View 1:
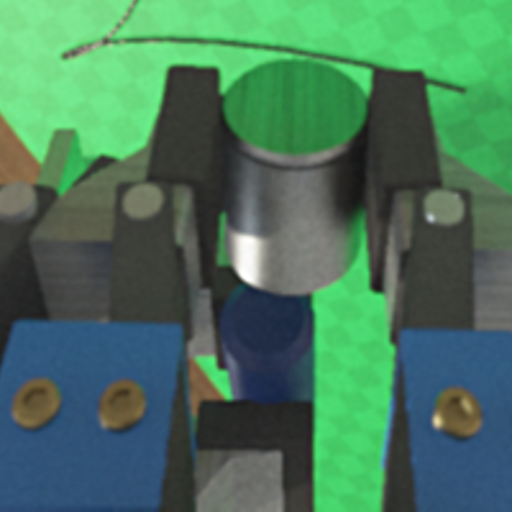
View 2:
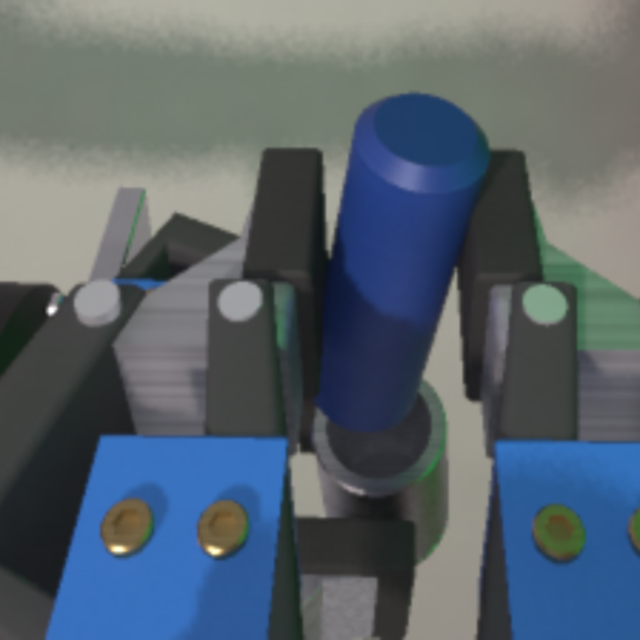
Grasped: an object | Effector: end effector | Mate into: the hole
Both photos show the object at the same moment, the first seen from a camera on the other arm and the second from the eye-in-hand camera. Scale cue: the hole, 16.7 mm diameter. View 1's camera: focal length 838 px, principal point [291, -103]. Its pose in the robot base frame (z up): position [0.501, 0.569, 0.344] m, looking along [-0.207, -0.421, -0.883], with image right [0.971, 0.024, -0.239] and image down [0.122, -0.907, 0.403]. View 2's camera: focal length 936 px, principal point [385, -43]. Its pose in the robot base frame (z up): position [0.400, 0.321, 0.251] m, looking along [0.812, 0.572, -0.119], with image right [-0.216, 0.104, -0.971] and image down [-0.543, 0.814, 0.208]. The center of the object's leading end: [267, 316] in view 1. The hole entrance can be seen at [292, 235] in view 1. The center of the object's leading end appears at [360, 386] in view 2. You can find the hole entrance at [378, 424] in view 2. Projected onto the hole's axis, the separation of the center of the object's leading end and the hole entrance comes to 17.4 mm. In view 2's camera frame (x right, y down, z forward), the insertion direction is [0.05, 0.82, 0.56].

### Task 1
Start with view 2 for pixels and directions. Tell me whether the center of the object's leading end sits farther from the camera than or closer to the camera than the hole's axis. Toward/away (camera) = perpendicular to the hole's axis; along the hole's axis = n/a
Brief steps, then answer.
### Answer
View 2: tip at [360, 386], hole at [378, 424]
View 1: tip at [267, 316], hole at [292, 235]
Let g be the gap along the axis, d the offset away from view 2's camera, and s the offset to the right in view 2
s ≈ -2.0 mm
In view 2 it looks 5.2 mm out along the axis: 0.49 g + 0.87 d + 0.01 s = 5.2
In view 1 it looks 12.4 mm out along the axis: 0.65 g + 0.1 d - 0.76 s = 12.4
Solving: g = 17.3 mm, d = -3.8 mm
=> Closer
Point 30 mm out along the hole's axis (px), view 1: [290, 356]
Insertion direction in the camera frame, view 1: [0.01, -0.88, -0.47]
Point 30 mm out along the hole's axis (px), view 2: [366, 308]
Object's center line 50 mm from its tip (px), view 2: [423, 135]
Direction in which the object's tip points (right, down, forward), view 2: [-0.16, 0.83, 0.54]
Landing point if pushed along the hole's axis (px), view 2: [368, 449]
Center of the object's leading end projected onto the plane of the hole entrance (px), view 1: [267, 243]
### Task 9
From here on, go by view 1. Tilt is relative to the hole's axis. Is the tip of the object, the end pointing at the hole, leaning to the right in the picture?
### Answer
No
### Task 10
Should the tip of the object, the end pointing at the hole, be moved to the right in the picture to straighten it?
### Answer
Yes
